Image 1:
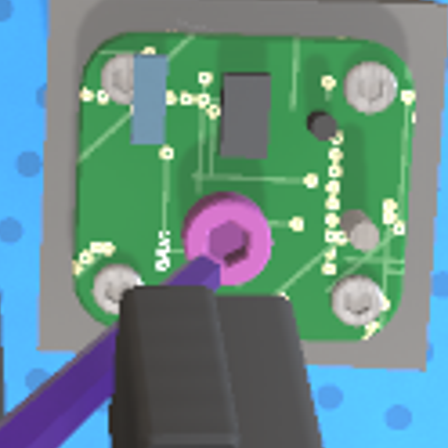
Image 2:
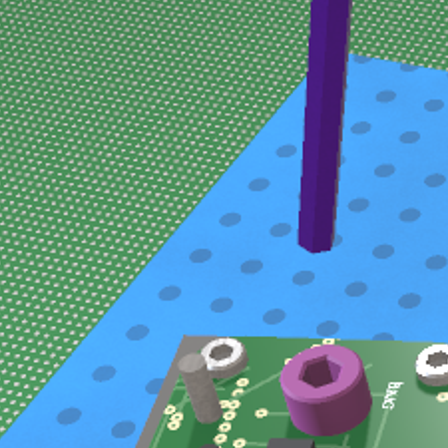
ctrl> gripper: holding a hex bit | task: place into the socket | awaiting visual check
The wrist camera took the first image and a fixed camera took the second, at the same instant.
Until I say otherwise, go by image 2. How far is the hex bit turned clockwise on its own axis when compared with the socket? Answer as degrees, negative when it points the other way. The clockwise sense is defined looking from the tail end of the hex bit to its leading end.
-2
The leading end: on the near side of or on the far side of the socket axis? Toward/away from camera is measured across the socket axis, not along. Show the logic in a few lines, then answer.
Leading end at (315, 242), socket at (321, 371)
Gap along the axis ≈ 21.4 mm
Pushed straight in, it lands at (351, 376)
Its miss has a component of 12.7 px to the near side
Scale that way ≈ 5.55 px/mm
Offset = 12.7 / 5.55 = 2.3 mm
Final answer: near side
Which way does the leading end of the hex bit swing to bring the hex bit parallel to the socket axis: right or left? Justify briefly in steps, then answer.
Leading end at (315, 242)
30 mm back along its center line: (329, 30)
If it were straight, that would be at (256, 21)
The difference has a component of 68.3 px right
At about 9.87 px/mm, that's 68.3 / 9.87 = 6.9 mm
Its tail end leans asin(6.9 / 30) = 13° that way, so its leading end points left
Final answer: right
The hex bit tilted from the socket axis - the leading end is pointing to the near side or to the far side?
far side
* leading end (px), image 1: (202, 274)
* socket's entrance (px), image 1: (227, 243)
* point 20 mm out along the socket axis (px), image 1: (240, 279)
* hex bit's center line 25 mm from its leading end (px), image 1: (145, 326)
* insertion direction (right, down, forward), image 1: [0.11, -0.13, 0.99]
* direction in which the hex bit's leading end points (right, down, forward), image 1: [0.35, -0.12, 0.93]
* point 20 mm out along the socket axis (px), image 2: (285, 247)
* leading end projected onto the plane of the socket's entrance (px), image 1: (192, 235)
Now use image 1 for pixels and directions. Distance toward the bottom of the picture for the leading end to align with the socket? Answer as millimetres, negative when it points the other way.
+0.8
